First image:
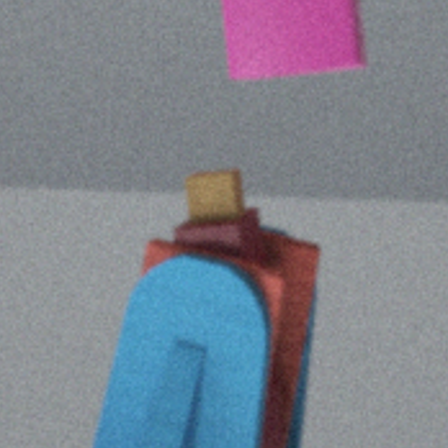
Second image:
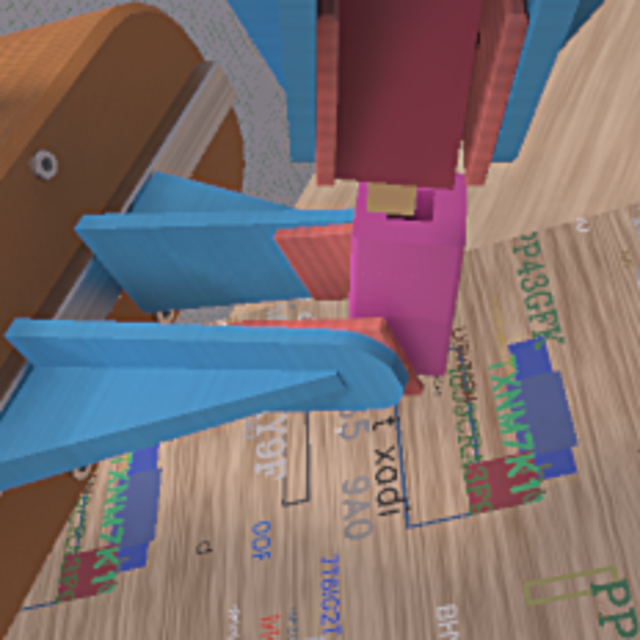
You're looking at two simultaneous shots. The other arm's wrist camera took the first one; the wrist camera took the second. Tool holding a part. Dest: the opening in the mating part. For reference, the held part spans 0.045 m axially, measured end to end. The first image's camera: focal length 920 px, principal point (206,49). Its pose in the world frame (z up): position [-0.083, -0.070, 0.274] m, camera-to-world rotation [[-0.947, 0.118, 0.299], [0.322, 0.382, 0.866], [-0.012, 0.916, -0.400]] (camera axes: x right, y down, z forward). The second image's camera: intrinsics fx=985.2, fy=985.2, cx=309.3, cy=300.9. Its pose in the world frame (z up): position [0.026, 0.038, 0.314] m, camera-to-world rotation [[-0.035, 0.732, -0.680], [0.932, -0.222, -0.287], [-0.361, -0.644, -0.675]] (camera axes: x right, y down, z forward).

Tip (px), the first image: (213,173)
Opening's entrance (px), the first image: (302,72)
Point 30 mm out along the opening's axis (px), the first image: (334,359)
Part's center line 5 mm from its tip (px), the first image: (218,220)
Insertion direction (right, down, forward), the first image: [-0.10, -0.99, 0.07]
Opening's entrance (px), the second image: (411,204)
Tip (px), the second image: (391,198)
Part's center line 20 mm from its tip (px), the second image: (407,32)
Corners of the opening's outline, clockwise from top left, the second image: (389,187), (435,191), (434,222), (386,218)
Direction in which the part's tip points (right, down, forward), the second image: [-0.01, 0.68, 0.73]
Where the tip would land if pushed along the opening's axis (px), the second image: (387,262)
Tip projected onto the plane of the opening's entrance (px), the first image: (203,82)
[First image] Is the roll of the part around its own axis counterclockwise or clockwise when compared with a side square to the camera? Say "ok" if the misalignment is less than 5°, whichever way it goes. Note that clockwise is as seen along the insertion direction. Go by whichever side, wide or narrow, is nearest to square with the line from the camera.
Counterclockwise
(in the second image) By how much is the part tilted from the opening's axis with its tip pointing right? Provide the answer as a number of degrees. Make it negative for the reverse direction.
-1
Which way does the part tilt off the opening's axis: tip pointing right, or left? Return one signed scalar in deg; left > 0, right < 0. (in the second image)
1
